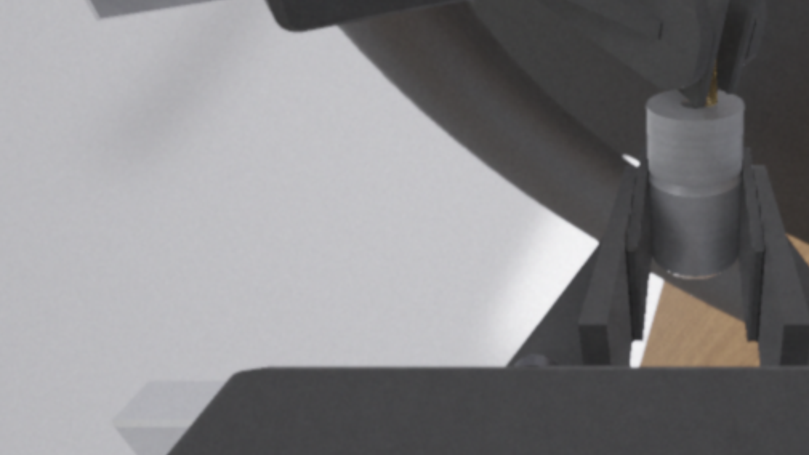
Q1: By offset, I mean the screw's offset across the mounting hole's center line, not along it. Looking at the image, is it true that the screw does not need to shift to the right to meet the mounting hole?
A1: Yes
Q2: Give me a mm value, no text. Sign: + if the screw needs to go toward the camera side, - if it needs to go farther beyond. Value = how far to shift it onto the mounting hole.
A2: -2.5
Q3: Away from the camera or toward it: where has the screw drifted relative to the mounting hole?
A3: Toward it
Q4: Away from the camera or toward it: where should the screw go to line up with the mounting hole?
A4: Away from it
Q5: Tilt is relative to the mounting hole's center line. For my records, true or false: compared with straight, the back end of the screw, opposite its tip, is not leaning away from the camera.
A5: True
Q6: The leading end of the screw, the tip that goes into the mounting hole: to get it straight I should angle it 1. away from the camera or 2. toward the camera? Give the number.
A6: 2
